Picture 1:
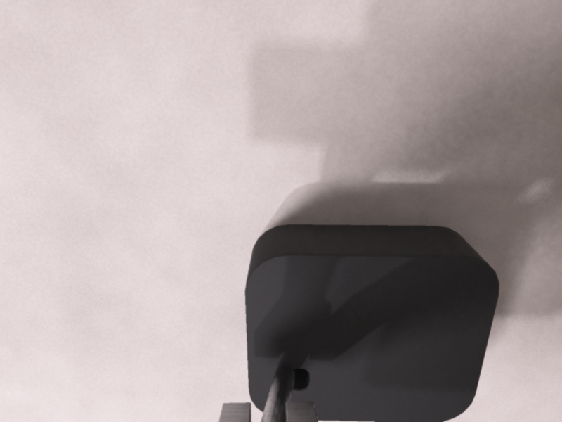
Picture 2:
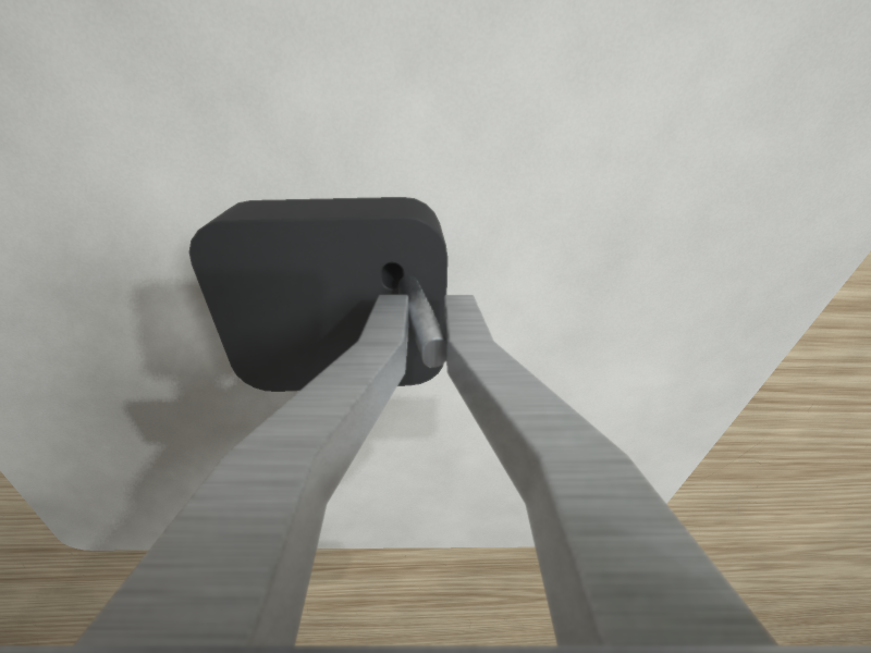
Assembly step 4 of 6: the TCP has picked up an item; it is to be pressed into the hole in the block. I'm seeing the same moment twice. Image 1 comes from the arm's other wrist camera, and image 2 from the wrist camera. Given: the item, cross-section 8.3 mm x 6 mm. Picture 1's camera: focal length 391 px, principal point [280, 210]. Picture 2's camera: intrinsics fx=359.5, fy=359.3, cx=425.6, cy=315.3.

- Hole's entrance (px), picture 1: [299, 379]
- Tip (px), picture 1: [285, 375]
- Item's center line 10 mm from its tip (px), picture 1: [278, 401]
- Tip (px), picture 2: [408, 287]
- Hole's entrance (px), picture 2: [392, 276]
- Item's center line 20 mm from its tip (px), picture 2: [423, 324]
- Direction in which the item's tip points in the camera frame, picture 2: [-0.23, -0.52, 0.82]
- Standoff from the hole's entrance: 0.16 cm
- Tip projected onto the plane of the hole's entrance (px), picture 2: [408, 285]
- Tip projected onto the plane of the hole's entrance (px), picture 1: [285, 371]
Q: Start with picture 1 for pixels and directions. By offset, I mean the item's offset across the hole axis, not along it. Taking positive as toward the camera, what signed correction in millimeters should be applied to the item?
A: -3.1 mm
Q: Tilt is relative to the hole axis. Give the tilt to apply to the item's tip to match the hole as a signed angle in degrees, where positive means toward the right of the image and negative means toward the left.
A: -10°
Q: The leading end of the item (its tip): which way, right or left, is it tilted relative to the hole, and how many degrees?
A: Right, 10°
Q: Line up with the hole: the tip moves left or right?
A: Right
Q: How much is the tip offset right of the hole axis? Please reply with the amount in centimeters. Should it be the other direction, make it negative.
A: -0.45
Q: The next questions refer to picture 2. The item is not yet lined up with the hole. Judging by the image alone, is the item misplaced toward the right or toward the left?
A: Toward the right
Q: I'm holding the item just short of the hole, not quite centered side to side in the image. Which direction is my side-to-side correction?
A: Leftward.
